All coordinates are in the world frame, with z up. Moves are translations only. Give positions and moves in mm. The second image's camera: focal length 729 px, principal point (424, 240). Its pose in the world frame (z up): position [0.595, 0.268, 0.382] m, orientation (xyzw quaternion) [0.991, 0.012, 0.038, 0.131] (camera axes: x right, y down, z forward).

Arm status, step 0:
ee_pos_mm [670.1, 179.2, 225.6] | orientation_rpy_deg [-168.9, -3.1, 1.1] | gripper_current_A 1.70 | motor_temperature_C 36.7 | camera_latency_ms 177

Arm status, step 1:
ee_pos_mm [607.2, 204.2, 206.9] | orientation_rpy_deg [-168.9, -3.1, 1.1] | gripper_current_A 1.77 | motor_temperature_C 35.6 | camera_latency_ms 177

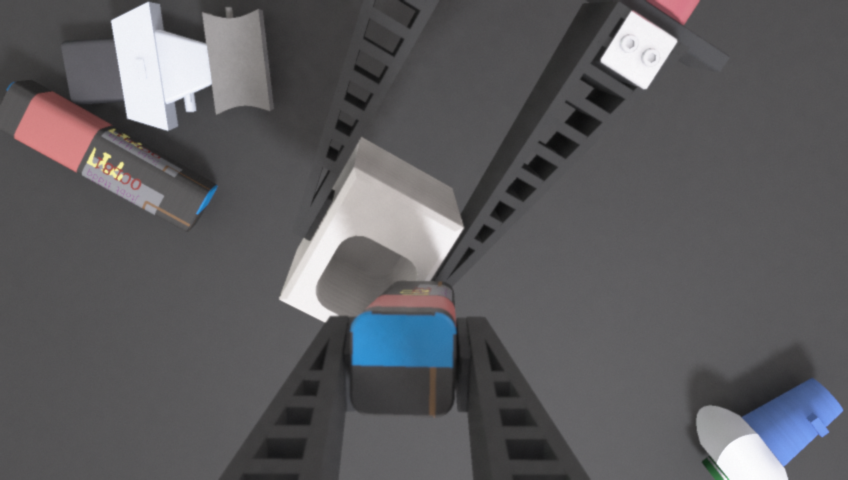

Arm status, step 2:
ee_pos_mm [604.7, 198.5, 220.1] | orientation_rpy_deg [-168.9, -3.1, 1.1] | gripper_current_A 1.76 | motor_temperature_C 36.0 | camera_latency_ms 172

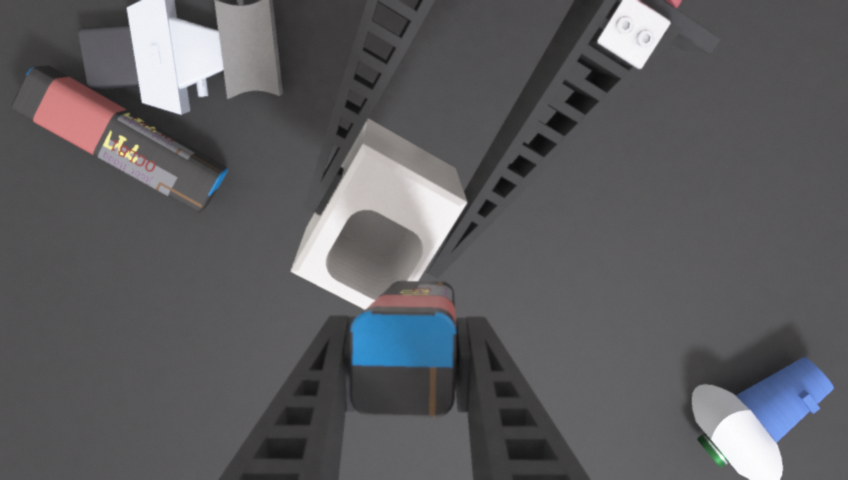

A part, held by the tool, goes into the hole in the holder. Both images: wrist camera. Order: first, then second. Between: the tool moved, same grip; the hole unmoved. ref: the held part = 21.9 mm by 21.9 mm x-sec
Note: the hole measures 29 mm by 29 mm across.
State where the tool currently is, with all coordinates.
[604.7, 198.5, 220.1]
